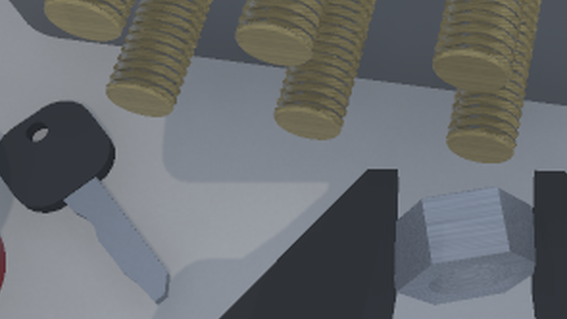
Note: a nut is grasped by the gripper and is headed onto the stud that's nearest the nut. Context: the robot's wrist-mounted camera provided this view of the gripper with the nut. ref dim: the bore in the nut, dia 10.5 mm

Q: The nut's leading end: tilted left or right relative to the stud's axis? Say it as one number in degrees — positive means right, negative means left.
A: -20
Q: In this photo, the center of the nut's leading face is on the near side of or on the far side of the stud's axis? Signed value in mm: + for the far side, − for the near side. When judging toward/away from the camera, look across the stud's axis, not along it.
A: -7.4
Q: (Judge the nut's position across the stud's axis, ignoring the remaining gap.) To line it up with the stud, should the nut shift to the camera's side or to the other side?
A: the other side
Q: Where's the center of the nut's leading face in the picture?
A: (459, 215)
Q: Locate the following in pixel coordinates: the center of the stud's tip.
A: (479, 149)
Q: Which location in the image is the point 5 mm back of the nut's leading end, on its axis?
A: (466, 252)
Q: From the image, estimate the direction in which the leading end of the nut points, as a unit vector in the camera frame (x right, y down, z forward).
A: [-0.19, -0.85, 0.49]
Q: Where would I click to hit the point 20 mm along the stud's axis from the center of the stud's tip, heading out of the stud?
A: (452, 289)
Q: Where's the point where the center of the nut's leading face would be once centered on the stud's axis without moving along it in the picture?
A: (463, 235)
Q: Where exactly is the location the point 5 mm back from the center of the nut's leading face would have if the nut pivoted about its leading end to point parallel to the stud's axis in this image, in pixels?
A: (452, 252)
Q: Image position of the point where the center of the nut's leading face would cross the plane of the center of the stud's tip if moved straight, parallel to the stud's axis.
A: (476, 126)
